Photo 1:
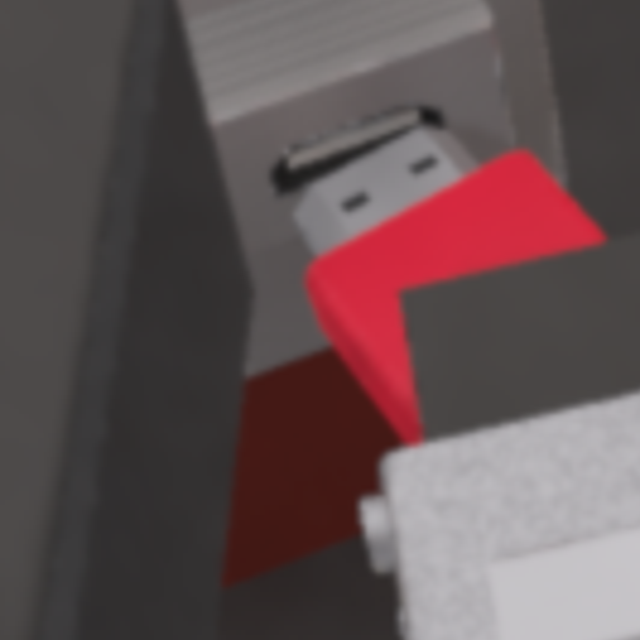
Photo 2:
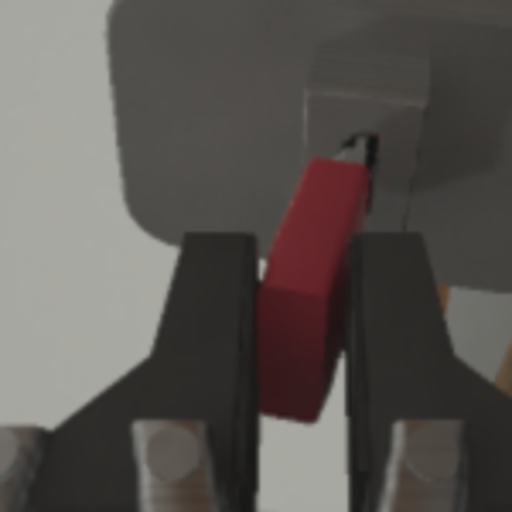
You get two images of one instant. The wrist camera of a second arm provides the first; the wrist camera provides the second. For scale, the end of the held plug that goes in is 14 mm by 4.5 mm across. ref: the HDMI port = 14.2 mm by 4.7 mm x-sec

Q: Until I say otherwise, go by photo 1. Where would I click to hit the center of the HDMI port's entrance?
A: (357, 145)
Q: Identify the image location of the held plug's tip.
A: (371, 173)
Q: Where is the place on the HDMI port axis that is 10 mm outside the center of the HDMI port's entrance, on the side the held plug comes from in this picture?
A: (396, 230)
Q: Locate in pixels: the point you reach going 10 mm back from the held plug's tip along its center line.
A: (429, 244)
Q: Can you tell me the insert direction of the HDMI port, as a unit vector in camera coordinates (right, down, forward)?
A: [-0.40, -0.60, 0.69]
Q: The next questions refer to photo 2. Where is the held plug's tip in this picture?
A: (346, 191)
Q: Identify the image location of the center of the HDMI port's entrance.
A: (357, 173)
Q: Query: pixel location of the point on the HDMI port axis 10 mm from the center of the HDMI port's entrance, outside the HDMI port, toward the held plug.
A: (350, 219)
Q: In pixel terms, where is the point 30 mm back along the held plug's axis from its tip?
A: (301, 325)
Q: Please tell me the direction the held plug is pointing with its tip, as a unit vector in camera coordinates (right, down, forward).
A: [0.21, -0.51, 0.84]
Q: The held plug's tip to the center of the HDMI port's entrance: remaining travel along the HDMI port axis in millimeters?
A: 4.4 mm
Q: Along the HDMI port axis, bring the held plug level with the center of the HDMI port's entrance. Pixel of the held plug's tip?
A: (349, 172)
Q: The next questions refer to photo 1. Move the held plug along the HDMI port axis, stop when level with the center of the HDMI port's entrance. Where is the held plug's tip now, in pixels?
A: (354, 137)
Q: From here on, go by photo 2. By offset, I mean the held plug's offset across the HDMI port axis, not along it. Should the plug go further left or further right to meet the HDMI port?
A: right
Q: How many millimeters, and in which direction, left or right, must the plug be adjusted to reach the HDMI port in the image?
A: 1.0 mm, right
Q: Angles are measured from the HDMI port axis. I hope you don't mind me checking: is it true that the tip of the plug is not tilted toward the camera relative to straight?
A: Yes
